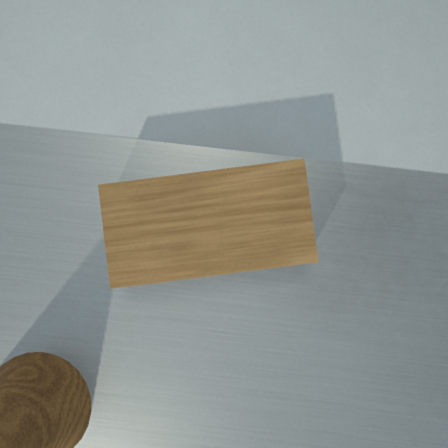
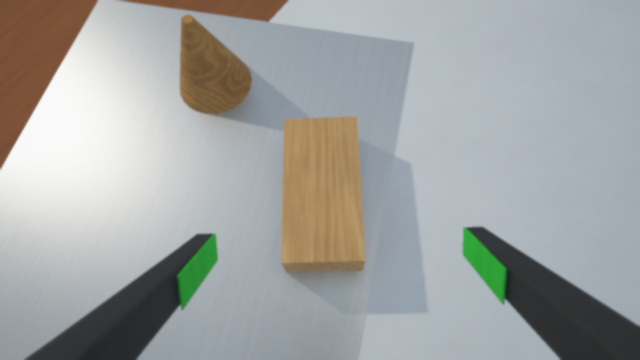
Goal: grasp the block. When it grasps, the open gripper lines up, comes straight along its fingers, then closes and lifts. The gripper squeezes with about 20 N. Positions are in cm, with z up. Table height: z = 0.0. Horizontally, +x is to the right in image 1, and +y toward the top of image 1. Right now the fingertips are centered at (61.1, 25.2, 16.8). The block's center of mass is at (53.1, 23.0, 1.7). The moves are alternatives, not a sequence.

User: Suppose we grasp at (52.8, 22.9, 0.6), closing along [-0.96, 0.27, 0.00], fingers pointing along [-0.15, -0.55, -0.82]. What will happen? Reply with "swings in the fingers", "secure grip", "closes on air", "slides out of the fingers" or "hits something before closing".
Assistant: hits something before closing

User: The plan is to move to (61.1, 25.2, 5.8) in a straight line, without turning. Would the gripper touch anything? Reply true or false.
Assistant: false

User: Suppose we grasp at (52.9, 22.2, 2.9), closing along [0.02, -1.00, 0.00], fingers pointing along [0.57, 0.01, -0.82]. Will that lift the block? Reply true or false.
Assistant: true

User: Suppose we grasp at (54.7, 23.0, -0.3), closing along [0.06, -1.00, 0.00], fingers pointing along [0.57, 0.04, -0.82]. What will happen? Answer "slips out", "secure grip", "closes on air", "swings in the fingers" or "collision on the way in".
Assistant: collision on the way in

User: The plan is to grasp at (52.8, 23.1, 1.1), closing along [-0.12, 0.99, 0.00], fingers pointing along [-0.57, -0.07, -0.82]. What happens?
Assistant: It's held firmly, and lifts cleanly.

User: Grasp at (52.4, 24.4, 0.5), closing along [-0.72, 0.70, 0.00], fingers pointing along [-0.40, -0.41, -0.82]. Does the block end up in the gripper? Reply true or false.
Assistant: false

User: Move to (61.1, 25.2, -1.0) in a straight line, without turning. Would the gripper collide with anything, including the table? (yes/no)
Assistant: yes

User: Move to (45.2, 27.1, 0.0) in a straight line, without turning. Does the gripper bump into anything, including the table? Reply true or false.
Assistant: true
